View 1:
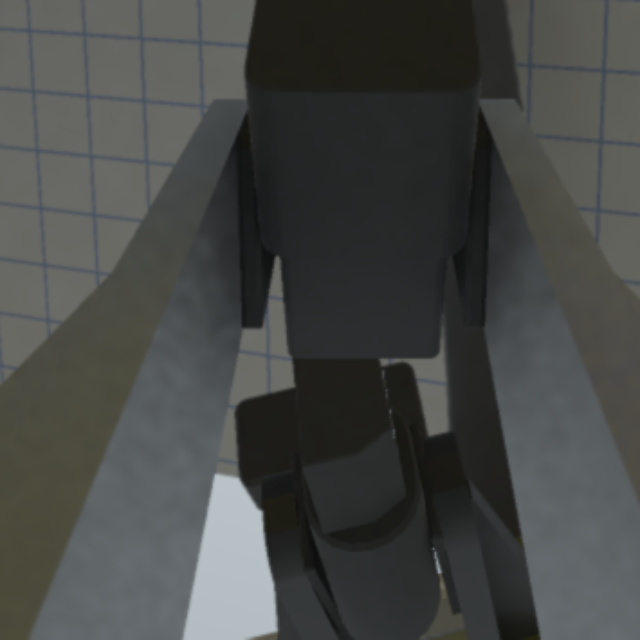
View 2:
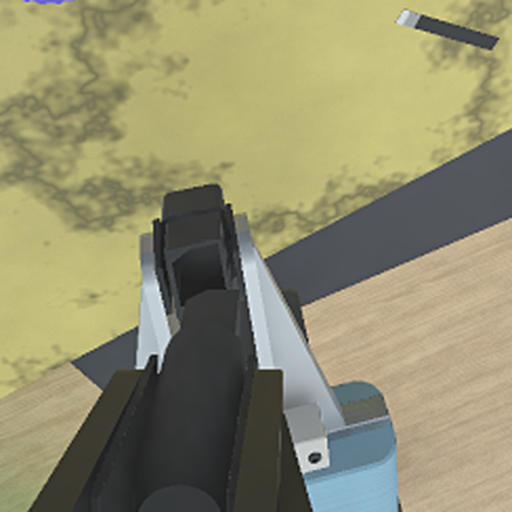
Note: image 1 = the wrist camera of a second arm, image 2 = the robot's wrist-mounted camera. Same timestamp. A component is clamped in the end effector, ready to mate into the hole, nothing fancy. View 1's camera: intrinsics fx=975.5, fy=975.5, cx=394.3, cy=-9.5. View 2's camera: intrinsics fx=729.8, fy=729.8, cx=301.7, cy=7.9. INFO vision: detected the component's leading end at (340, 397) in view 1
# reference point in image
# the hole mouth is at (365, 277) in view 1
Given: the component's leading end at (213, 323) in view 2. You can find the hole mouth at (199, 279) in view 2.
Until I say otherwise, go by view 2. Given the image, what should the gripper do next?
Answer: Tilt the component's back end 7° right and 3° towards the camera, pivoting on its tip. Twist it 9° counterclockwise, as seen from its back end. Shift the component 2.7 mm left and 3.9 mm away from the camera. Then guide it straight in.

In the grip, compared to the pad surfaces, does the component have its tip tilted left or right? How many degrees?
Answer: left, 2°

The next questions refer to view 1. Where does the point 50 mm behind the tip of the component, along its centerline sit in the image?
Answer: (387, 578)

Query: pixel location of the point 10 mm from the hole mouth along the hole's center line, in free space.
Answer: (365, 332)

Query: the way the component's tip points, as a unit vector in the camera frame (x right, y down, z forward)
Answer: [-0.12, -0.81, -0.57]

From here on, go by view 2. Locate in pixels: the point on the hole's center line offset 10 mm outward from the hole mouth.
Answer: (200, 298)

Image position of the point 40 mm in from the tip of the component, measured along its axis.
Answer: (191, 464)

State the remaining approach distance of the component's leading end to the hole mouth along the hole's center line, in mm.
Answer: 29.4 mm

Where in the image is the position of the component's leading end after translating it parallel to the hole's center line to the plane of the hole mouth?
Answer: (209, 263)

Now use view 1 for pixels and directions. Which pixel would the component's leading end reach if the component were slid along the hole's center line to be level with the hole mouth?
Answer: (336, 250)

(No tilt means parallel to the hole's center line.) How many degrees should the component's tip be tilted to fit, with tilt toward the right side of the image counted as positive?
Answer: 8°

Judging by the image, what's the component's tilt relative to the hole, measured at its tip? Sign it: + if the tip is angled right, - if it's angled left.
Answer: -8°

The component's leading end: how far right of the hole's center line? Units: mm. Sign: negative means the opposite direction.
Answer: -3.1

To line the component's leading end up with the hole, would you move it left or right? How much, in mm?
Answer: right, 3.1 mm
